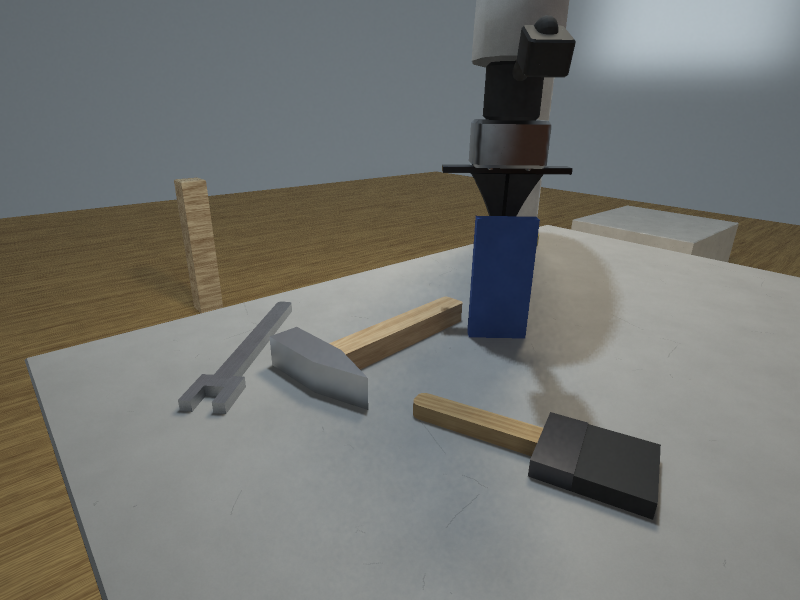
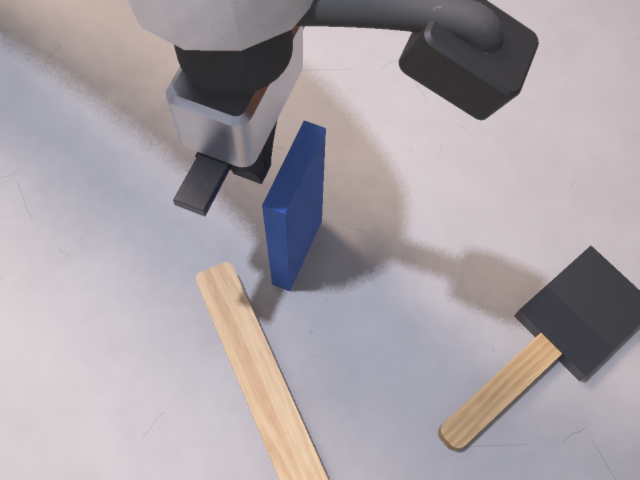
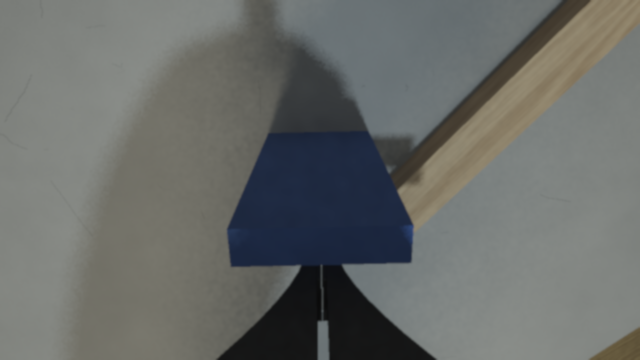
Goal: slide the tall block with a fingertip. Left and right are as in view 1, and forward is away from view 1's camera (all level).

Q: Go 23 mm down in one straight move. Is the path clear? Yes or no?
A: Yes
